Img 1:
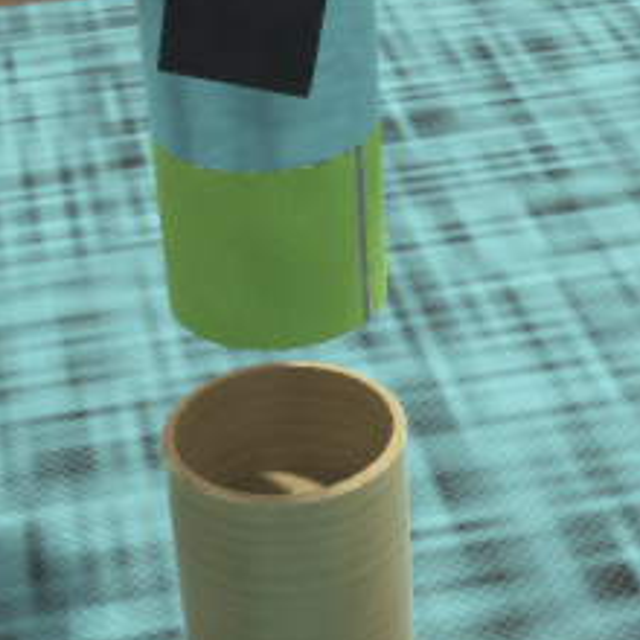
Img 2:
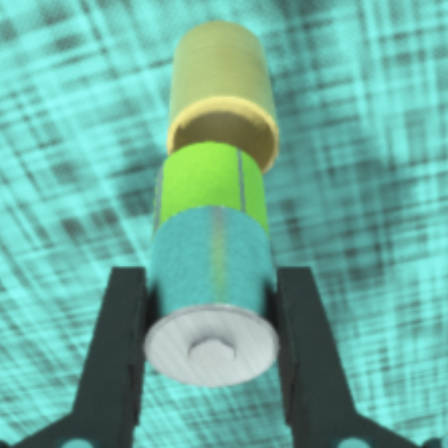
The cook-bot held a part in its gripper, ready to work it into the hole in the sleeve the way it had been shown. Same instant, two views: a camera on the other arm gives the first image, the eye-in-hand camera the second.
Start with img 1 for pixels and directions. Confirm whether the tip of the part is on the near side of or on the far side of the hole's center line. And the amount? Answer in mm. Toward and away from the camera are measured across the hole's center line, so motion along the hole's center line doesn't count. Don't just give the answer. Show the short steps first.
Img 1: leading end at (278, 293), hole at (283, 427)
Img 2: leading end at (209, 185), hole at (223, 146)
Let g be the gap along the axis, d the offset away from img 1's camera, and s the offset to the right in img 1
s ≈ 0.6 mm
In img 1 it looks 15.9 mm out along the axis: 0.82 g + 0.58 d = 15.9
In img 2 it looks -3.8 mm across the axis (right is positive): -1.0 d - 0.1 s = -3.8
Solving: g = 16.7 mm, d = 3.7 mm
Answer: far side, 3.7 mm

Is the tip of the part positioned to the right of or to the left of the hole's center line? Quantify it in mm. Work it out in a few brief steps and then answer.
Leading end at (278, 293), hole at (283, 427)
Gap along the axis ≈ 16.9 mm
Pushed straight in, it lands at (287, 409)
Its miss has a component of 5.2 px right
Scale that way ≈ 8.16 px/mm
Offset = 5.2 / 8.16 = 0.6 mm
Answer: right, 0.6 mm
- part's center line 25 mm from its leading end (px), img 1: (263, 102)
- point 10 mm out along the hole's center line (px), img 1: (278, 359)
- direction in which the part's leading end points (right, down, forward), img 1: [0.05, 0.84, 0.55]
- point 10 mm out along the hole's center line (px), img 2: (224, 168)
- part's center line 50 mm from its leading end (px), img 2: (211, 350)
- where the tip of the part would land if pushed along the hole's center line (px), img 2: (209, 145)
